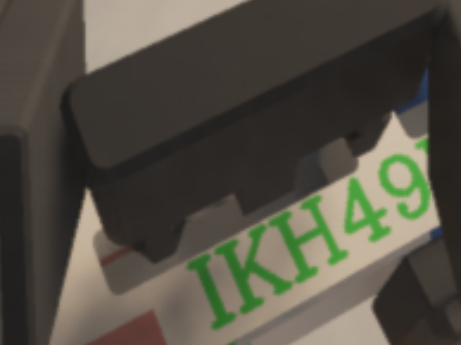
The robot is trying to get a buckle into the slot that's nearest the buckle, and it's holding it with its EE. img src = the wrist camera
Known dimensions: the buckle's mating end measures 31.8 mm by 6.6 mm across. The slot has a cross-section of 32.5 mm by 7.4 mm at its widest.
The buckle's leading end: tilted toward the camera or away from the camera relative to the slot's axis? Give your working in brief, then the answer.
If it were straight, the buckle would be seen about 18° from end-on
It's seen about 16° from end-on
Its rear end leans 18 - 16 = 2° toward the camera, so its leading end points away from the camera
Answer: away
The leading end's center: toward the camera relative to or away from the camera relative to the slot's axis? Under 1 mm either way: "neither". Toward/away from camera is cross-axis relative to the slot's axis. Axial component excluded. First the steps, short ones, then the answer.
Leading end at [256, 177], slot at [230, 200]
Gap along the axis ≈ 5.3 mm
Pushed straight in, it lands at [252, 191]
Its miss has a component of 15.2 px away from the camera
Scale that way ≈ 8.89 px/mm
Offset = 15.2 / 8.89 = 1.7 mm
Answer: away
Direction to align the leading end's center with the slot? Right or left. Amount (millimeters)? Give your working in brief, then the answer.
Leading end at [256, 177], slot at [230, 200]
Gap along the axis ≈ 5.3 mm
Pushed straight in, it lands at [252, 191]
Its miss has a component of 19.5 px right
Scale that way ≈ 8.45 px/mm
Offset = 19.5 / 8.45 = 2.3 mm
Answer: left, 2.3 mm
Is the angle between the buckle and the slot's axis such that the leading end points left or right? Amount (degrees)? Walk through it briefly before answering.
Leading end at [256, 177]
30 mm back along its center line: [258, 82]
If it were straight, that would be at [284, 75]
The difference has a component of 23.6 px left
At about 10.5 px/mm, that's 23.6 / 10.5 = 2.2 mm
Its rear end leans asin(2.2 / 30) = 4° that way, so its leading end points right
Answer: right, 4 degrees
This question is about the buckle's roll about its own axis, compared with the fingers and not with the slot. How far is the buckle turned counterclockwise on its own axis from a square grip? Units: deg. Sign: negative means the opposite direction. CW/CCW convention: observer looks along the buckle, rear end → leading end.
25
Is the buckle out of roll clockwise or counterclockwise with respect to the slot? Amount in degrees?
clockwise, 1 degree
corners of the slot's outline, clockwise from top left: [88, 234], [333, 112], [362, 168], [112, 299]
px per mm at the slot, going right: 8.5
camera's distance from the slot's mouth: 14.7 cm
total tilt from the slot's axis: 5 degrees
